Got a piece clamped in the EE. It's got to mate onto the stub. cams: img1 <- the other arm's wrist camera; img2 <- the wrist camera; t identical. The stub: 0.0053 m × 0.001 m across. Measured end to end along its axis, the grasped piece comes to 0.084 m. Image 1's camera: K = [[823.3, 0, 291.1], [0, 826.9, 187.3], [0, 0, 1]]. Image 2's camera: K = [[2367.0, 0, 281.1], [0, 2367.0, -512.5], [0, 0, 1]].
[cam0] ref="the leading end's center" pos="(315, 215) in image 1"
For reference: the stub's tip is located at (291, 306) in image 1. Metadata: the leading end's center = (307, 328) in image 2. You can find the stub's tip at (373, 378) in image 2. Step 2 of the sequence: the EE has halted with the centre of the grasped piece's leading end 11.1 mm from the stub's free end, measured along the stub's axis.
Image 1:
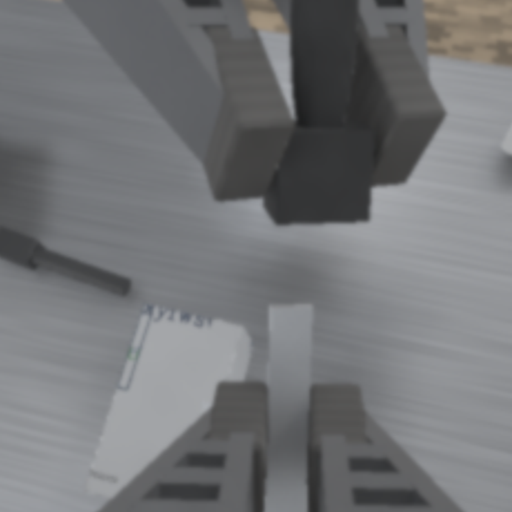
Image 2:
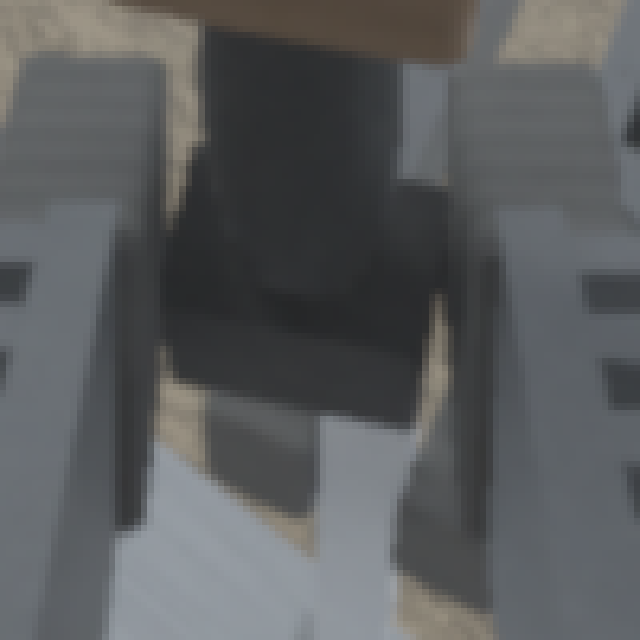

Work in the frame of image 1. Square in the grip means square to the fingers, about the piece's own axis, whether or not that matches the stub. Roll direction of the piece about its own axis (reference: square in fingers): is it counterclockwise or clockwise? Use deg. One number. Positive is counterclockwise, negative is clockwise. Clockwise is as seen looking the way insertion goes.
-11
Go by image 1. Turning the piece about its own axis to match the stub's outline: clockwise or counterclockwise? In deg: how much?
8° clockwise
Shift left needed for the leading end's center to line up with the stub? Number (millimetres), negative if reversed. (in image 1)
3
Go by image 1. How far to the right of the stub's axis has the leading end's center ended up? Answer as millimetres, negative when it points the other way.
3
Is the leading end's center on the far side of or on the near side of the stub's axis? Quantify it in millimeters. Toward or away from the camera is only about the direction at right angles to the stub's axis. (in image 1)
3 mm to the far side
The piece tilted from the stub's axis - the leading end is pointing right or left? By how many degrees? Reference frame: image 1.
1° left
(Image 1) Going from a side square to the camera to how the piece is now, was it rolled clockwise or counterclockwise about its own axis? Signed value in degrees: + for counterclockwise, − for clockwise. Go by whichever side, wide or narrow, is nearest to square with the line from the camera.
15
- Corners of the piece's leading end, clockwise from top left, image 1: (261, 208), (352, 205), (371, 223), (274, 226)
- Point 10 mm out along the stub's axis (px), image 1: (293, 230)
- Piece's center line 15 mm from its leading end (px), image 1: (320, 95)
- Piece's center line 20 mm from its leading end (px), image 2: (302, 170)
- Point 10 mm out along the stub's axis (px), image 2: (378, 313)
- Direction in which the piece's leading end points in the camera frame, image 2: [0.02, 0.61, 0.79]
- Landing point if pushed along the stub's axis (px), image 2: (306, 400)
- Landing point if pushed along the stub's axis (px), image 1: (312, 299)
